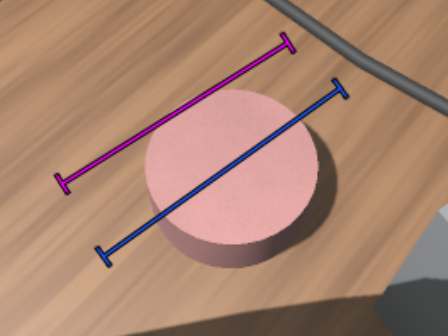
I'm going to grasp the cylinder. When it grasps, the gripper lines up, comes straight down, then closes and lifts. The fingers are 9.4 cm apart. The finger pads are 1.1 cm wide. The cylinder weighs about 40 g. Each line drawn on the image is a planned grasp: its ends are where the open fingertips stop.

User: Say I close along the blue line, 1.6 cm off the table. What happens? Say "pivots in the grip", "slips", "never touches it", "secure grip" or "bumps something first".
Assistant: secure grip
